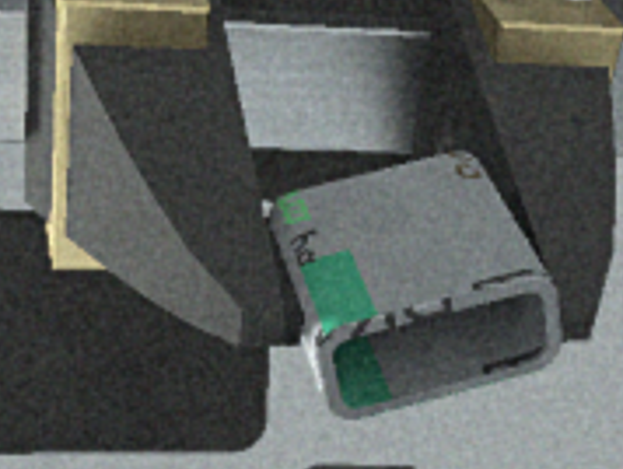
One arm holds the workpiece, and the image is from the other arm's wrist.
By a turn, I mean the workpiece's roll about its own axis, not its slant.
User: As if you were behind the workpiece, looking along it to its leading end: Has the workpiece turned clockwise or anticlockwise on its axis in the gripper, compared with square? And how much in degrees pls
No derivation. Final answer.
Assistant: 17° clockwise
